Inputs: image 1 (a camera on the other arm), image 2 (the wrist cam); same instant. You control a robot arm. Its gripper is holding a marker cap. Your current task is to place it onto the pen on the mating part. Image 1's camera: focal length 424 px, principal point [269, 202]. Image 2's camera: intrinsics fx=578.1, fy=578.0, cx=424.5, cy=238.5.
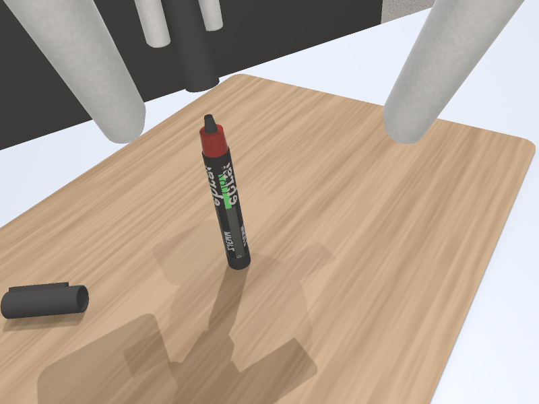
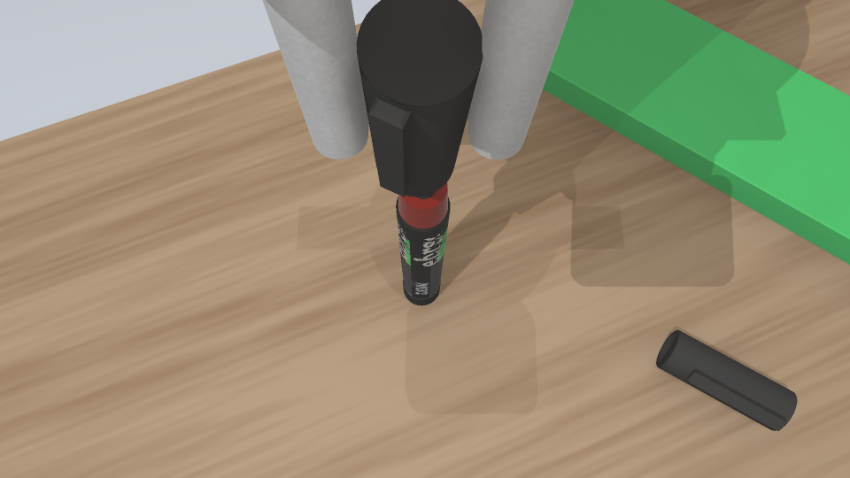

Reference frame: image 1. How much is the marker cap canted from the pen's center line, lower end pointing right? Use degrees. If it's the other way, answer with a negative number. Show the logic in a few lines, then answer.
Lower end at [202, 85]
30 mm back along its center line: [181, 11]
If it were straight, that would be at [187, 12]
The difference has a component of 5.4 px left
At about 2.62 px/mm, that's 5.4 / 2.62 = 2.1 mm
Its top leans asin(2.1 / 30) = 4° that way, so its lower end points right
Answer: 4
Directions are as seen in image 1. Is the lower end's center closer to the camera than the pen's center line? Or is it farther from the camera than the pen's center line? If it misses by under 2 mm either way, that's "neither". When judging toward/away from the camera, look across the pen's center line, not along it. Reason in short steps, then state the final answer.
Image 1: lower end at [202, 85], pen at [208, 116]
Image 2: lower end at [415, 158], pen at [423, 172]
Let g be the gap along the axis, d the offset away from image 1's camera, and s the offset to the right in image 1
s ≈ 0.4 mm
In image 1 it looks 13.0 mm out along the axis: 0.88 g + 0.48 d = 13.0
In image 2 it looks 2.6 mm out along the axis: 0.43 g - 0.85 d + 0.29 s = 2.6
Solving: g = 12.8 mm, d = 3.6 mm
Answer: Farther
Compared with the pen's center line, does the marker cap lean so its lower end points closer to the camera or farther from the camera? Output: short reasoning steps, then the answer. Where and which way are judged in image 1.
Lower end at [202, 85]
30 mm back along its center line: [181, 11]
If it were straight, that would be at [187, 12]
The difference has a component of 3.2 px farther from the camera
At about 0.8 px/mm, that's 3.2 / 0.8 = 4.0 mm
Its top leans asin(4.0 / 30) = 8° that way, so its lower end points closer to the camera
Answer: Closer
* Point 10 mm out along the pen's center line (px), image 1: [203, 95]
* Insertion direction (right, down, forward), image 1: [0.09, 0.74, 0.66]
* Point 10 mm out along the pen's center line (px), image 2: [424, 150]
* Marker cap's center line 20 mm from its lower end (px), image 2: [417, 117]
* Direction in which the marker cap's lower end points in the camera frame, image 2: [-0.03, 0.18, 0.98]
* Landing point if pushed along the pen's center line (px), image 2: [415, 186]
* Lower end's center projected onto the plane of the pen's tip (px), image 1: [208, 112]
